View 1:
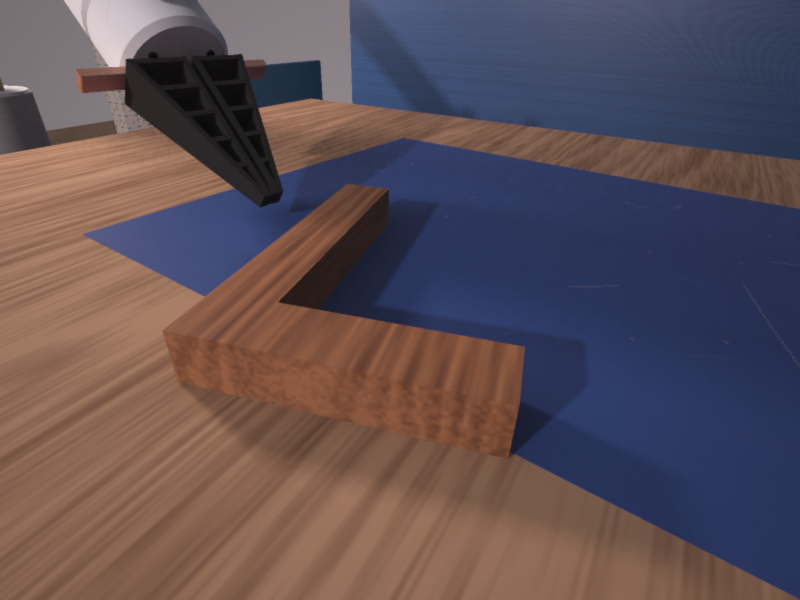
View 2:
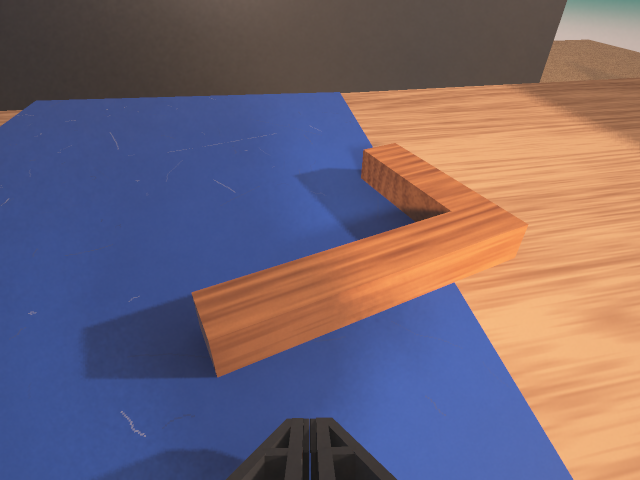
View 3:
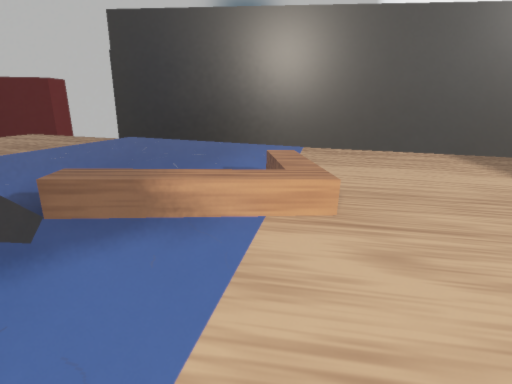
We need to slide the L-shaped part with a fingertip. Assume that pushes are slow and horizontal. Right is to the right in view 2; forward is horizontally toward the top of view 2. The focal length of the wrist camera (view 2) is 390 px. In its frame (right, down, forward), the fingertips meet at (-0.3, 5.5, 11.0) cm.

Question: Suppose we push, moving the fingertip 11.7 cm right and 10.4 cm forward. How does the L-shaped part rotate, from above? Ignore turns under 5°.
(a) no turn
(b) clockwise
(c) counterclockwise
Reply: a

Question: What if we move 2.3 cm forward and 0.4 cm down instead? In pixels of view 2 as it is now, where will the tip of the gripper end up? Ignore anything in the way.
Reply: (311, 373)

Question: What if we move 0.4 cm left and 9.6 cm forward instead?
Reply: (306, 233)

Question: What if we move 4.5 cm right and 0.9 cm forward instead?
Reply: (459, 405)
